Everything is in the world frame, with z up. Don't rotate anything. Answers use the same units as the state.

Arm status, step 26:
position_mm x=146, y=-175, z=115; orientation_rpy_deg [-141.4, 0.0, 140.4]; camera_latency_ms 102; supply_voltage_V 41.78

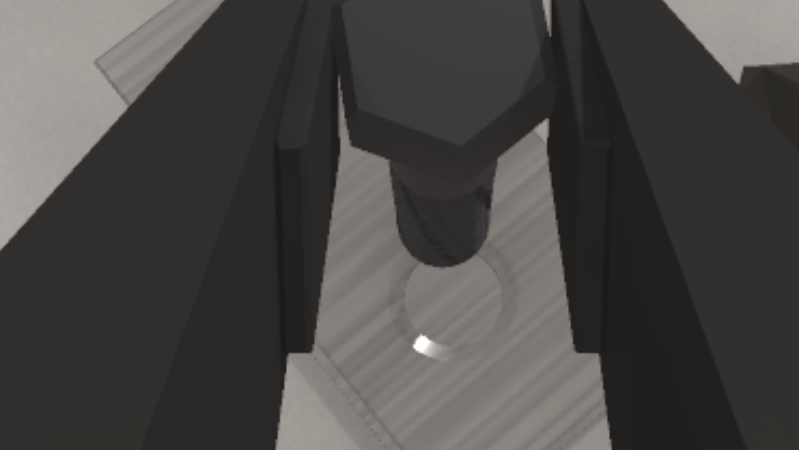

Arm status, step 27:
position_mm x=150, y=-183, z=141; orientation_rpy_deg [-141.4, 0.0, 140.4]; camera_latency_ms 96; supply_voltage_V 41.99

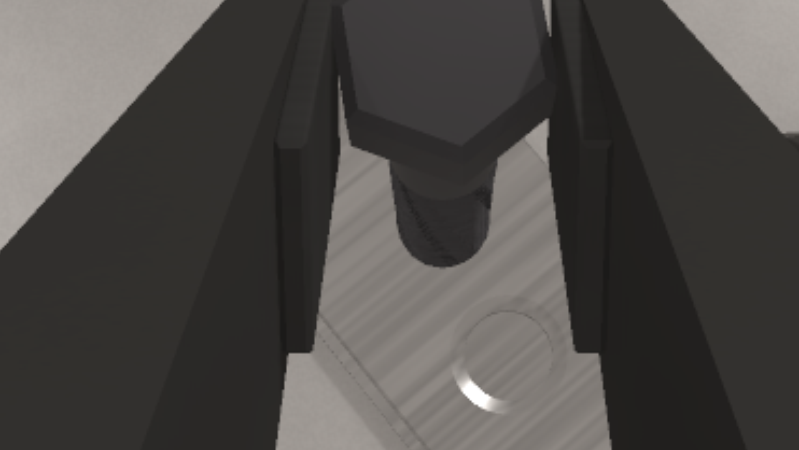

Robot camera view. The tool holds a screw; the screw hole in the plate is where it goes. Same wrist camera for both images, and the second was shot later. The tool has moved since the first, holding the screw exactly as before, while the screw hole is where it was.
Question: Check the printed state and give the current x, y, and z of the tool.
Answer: x=150, y=-183, z=141
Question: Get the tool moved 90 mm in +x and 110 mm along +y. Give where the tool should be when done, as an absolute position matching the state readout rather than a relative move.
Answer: x=240, y=-73, z=141
